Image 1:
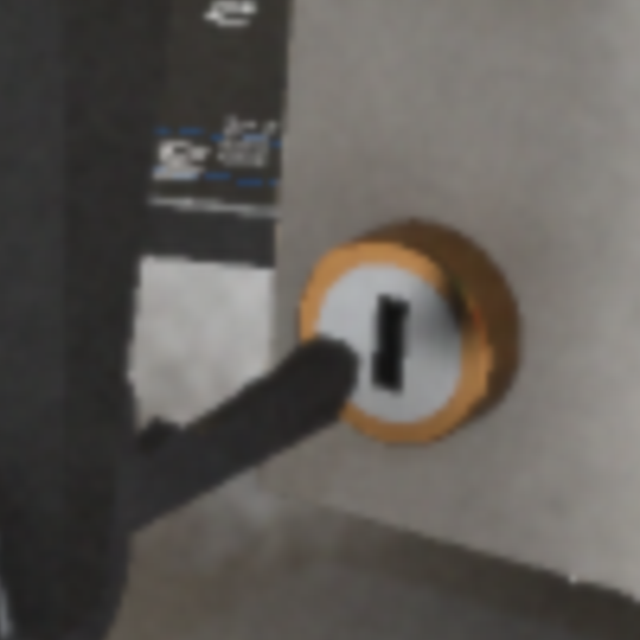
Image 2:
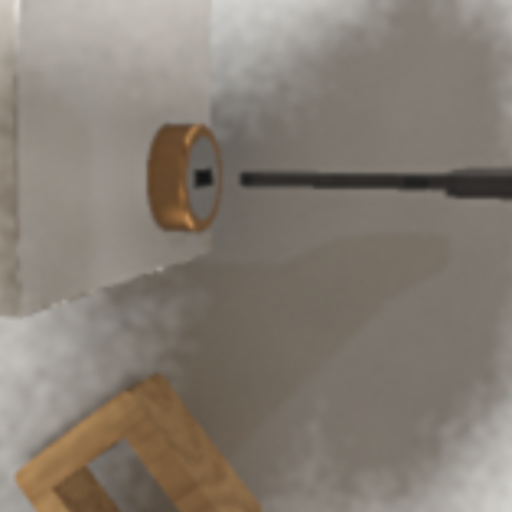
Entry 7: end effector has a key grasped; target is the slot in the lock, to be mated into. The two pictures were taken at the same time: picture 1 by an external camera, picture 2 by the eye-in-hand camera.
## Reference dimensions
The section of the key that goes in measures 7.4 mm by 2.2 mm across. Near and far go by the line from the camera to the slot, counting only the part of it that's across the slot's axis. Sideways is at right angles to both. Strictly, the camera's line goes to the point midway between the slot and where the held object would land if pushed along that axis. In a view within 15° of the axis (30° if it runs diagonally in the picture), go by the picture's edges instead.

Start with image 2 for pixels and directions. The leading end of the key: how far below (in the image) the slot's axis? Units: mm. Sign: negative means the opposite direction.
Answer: 0.0

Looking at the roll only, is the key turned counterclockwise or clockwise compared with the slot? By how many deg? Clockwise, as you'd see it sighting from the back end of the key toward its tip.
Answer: 0 degrees

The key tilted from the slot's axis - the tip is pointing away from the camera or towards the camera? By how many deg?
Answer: 0 degrees

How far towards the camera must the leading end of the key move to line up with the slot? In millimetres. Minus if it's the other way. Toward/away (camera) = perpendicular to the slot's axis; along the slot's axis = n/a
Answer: 0.0
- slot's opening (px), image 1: [389, 343]
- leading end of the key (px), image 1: [347, 366]
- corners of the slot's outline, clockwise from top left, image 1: [377, 292], [409, 301], [402, 394], [370, 385]
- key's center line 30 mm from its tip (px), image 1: [141, 474]
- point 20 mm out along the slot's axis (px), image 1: [259, 412]
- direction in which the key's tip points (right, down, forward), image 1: [0.35, -0.30, 0.89]
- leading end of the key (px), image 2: [241, 178]
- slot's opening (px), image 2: [203, 178]
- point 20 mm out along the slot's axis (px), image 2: [321, 180]
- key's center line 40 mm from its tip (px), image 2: [491, 182]
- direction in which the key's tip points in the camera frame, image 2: [-0.99, 0.00, 0.17]
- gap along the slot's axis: 6.7 mm
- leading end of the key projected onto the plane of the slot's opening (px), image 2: [203, 178]
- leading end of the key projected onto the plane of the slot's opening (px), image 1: [389, 343]
